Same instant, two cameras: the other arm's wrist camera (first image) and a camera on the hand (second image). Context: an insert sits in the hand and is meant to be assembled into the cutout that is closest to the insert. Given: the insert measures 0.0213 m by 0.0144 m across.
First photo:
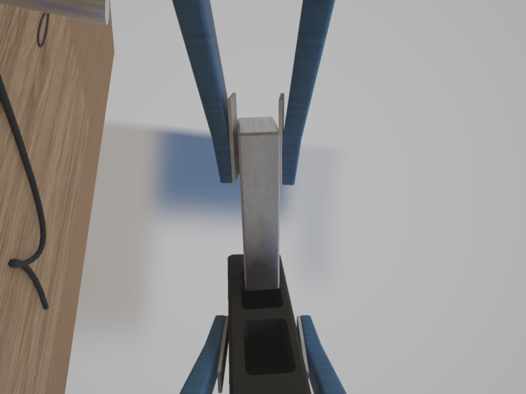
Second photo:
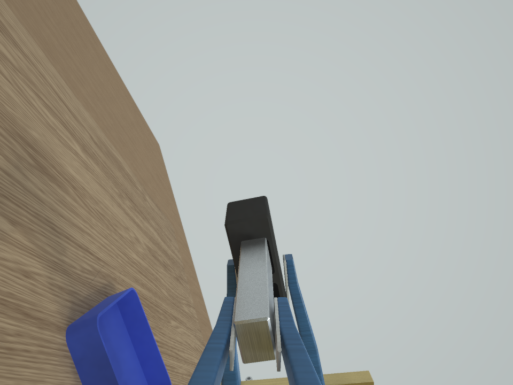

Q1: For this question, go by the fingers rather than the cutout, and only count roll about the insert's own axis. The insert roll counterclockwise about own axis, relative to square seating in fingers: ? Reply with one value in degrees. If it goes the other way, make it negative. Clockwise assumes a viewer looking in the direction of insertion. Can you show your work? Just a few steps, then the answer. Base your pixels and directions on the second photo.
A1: Across its leading end, its midline runs from (245, 256) to (267, 253)
Square in the fingers, that would run from (245, 254) to (267, 255)
So it's rolled about 11° counterclockwise
=> 11
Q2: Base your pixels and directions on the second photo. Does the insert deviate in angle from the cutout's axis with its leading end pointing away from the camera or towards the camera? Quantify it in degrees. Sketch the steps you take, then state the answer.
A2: If it were straight, the insert would be seen about 30° from end-on
It's seen about 30° from end-on
Its back end leans 30 - 30 = 0°
=> 0°
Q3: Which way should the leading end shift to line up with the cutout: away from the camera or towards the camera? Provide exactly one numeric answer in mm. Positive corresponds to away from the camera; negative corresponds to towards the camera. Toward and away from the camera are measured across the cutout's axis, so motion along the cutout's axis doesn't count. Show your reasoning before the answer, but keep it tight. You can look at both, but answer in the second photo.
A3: The second photo: leading end at (256, 255), cutout at (257, 259)
The first photo: leading end at (260, 274), cutout at (260, 288)
Let g be the gap along the axis, d the offset away from the second photo's camera, and s the offset to the right in the second photo
s ≈ -0.2 mm
In the second photo it looks -2.4 mm out along the axis: 0.51 g + 0.86 d = -2.4
In the first photo it looks 5.7 mm out along the axis: 0.75 g - 0.66 d - 0.03 s = 5.7
Solving: g = 3.4 mm, d = -4.8 mm
=> 4.8
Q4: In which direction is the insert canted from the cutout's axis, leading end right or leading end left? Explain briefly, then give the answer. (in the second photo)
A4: Leading end at (256, 255)
50 mm back along its center line: (256, 311)
If it were straight, that would be at (259, 312)
The difference has a component of 3.6 px left
At about 2.26 px/mm, that's 3.6 / 2.26 = 1.6 mm
Its back end leans asin(1.6 / 50) = 2° that way, so its leading end points right
=> Right
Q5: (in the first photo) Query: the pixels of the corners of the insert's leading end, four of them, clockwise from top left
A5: (245, 262), (272, 260), (277, 288), (247, 290)
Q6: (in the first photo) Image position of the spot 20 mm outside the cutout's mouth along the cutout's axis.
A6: (261, 250)
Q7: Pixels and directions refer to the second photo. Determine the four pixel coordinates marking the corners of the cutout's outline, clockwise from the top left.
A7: (238, 243), (268, 238), (275, 274), (246, 279)
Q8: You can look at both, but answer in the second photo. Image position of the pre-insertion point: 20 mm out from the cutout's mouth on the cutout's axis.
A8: (258, 278)
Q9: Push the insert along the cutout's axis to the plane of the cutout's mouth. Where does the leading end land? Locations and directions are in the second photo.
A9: (256, 252)
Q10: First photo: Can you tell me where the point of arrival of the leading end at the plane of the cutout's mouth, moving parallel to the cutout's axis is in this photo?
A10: (260, 280)
